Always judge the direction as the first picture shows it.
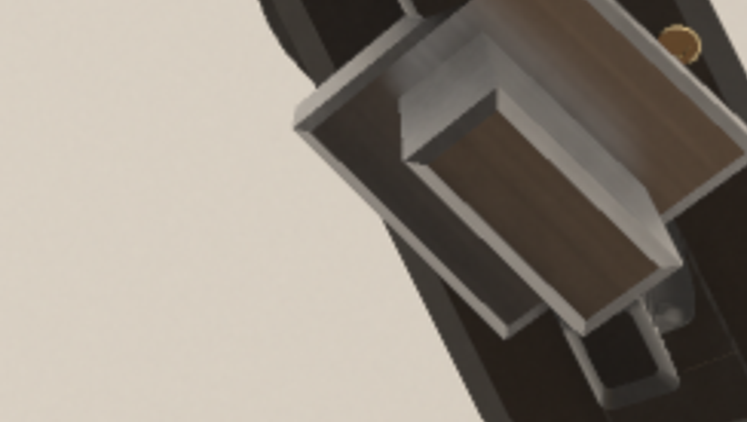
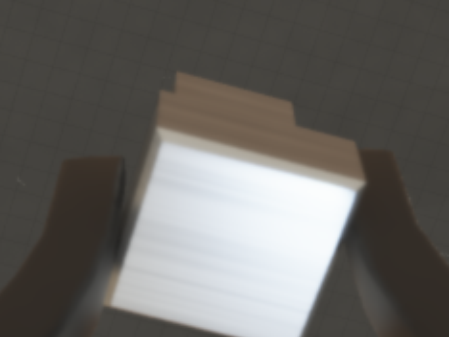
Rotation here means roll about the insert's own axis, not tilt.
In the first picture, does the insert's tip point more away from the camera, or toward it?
toward
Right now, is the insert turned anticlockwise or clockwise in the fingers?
anticlockwise
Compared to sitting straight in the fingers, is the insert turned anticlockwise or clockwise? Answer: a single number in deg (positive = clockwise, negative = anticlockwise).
-18.3
